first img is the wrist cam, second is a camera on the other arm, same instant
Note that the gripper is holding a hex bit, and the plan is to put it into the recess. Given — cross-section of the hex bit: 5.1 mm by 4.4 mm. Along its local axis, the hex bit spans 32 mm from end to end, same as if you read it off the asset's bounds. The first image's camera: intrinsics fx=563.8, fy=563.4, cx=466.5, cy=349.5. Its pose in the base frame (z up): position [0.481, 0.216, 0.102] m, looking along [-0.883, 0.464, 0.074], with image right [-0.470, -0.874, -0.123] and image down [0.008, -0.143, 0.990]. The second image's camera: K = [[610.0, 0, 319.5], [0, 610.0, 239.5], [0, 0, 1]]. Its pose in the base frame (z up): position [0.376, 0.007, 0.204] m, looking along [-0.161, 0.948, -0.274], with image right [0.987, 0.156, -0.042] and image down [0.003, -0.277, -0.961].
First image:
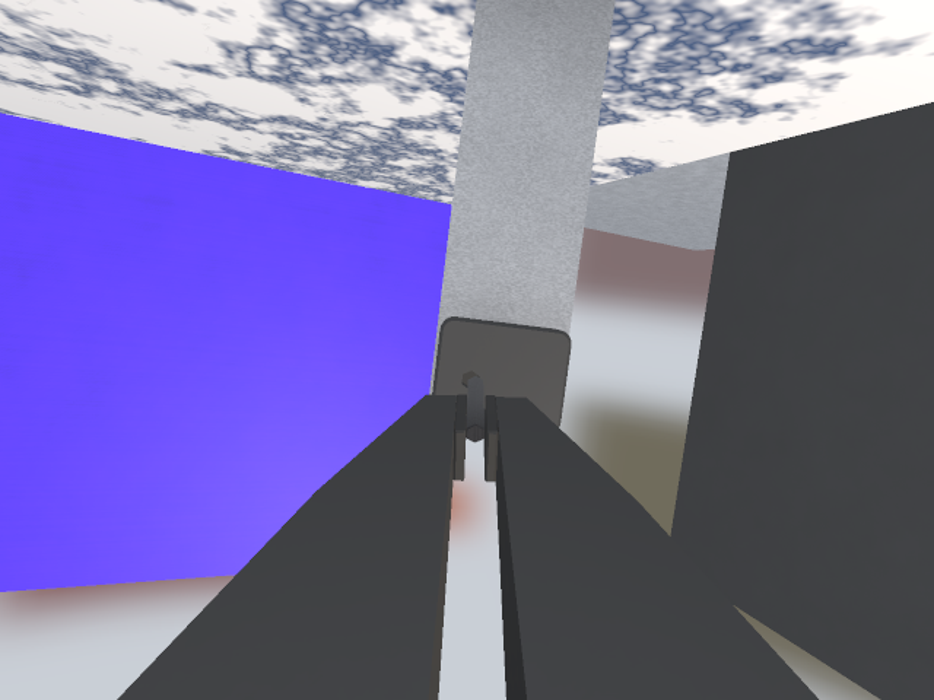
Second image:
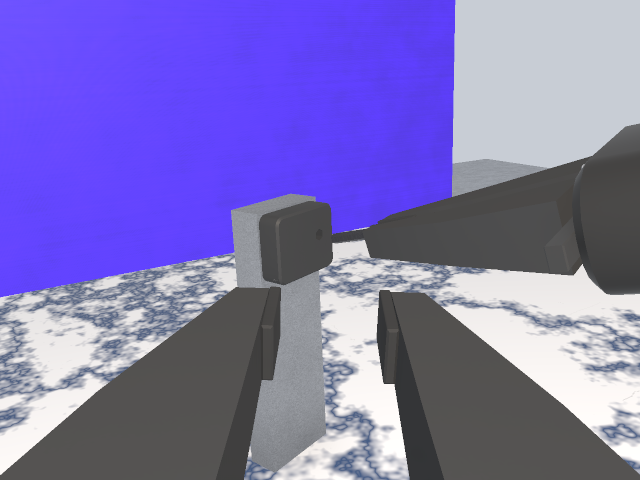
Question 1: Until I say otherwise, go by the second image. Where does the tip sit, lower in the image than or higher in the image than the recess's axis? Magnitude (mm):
Lower, 1 mm
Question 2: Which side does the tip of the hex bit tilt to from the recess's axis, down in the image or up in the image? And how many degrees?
Down, 14°
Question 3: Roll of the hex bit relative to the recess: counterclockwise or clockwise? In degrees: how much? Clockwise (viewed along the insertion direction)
Counterclockwise, 6°
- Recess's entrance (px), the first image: (470, 380)
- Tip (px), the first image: (475, 383)
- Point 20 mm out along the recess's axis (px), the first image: (472, 389)
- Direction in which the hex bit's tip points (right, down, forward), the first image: [0.02, -0.32, 0.95]
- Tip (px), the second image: (333, 238)
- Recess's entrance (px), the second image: (319, 234)
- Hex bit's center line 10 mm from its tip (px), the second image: (349, 236)
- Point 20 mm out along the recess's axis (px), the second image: (351, 240)
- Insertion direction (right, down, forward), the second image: [-0.78, -0.14, 0.61]
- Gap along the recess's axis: 10 mm
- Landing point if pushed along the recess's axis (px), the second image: (317, 236)
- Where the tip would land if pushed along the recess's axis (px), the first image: (474, 379)
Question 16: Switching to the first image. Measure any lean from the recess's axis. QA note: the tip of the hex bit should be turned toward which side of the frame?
Left
